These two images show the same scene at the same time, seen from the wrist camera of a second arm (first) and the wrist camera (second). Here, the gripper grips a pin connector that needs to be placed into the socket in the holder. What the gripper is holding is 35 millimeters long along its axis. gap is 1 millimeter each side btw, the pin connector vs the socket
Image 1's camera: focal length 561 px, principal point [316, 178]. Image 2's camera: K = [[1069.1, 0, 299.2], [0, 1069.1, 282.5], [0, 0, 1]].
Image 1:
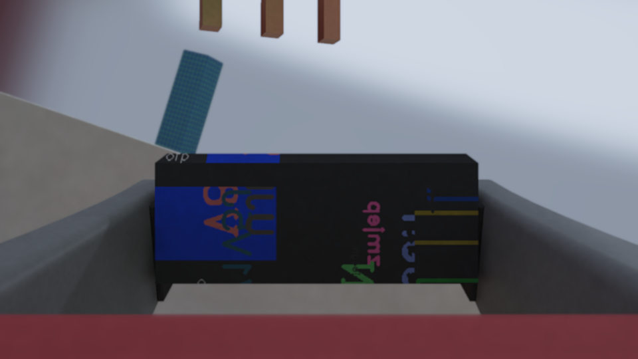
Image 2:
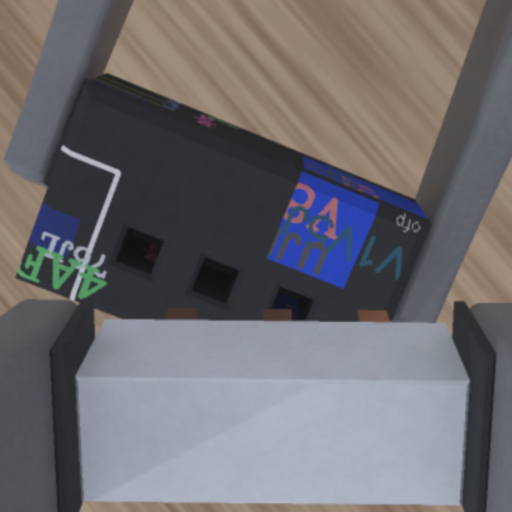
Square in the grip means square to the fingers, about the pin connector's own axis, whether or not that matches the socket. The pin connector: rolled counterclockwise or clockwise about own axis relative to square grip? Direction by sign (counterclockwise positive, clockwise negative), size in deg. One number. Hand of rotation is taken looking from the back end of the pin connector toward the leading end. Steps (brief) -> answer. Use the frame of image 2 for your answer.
Across its leading end, its midline runs from [168, 321] to [386, 323]
Square in the fingers, that would run from [168, 321] to [386, 323]
So it's rolled about 0°
Answer: 0
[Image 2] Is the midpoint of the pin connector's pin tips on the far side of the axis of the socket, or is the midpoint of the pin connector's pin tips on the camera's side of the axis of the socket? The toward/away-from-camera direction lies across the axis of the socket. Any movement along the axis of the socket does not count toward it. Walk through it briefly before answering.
Image 2: leading end at [277, 322], socket at [215, 281]
Image 1: leading end at [272, 35], socket at [313, 156]
Let g be the gap along the axis, d the offset away from image 2's camera, and s the offset to the right in image 2
s ≈ 9.0 mm
In image 2 it looks 3.4 mm out along the axis: 0.27 g + 0.96 d - 0.1 s = 3.4
In image 1 it looks 23.6 mm out along the axis: 1.0 g - 0.03 d + 0.01 s = 23.6
Solving: g = 23.4 mm, d = -2.1 mm
Answer: Camera's side
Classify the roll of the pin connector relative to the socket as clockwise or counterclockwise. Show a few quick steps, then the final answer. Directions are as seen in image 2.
Across its leading end, its midline runs from [168, 321] to [386, 323]
Matched to the socket, that would run from [175, 282] to [376, 361]
So it's rolled about 22° counterclockwise
Answer: Counterclockwise
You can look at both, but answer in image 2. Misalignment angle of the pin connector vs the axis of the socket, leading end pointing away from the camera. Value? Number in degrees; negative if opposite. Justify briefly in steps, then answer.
Leading end at [277, 322]
30 mm back along its center line: [273, 420]
If it were straight, that would be at [277, 412]
The difference has a component of 8.9 px away from the camera
At about 9.35 px/mm, that's 8.9 / 9.35 = 1.0 mm
Its back end leans asin(1.0 / 30) = 2° that way, so its leading end points towards the camera
Answer: -2
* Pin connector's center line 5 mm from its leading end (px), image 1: [272, 9]
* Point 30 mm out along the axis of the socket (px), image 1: [313, 8]
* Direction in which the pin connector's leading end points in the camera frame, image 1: [0.00, 1.00, -0.03]
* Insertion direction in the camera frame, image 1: [0.00, 1.00, 0.01]
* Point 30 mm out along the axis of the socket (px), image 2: [201, 346]
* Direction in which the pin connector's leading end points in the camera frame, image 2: [-0.01, -0.29, 0.96]
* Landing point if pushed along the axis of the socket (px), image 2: [277, 275]
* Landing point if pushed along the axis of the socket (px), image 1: [272, 156]
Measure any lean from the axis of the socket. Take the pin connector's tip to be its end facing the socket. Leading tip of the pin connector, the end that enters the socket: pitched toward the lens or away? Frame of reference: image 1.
Toward the lens
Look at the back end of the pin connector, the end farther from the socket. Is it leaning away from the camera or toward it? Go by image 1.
Away
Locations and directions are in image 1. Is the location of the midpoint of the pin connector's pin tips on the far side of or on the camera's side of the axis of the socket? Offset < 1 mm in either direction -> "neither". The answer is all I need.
Camera's side
